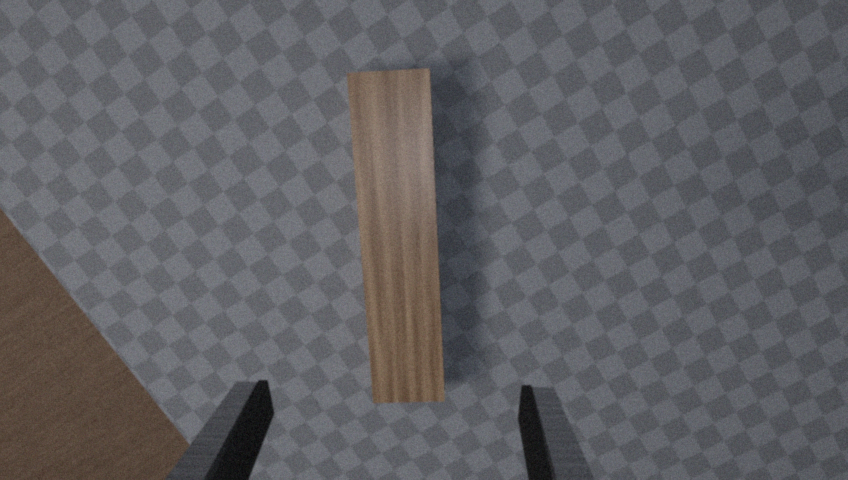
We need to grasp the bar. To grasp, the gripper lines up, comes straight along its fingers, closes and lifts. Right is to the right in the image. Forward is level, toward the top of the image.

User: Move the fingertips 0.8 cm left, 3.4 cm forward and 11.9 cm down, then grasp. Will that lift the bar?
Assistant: Yes

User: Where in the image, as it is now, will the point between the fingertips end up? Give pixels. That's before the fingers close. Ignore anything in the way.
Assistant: [399, 191]
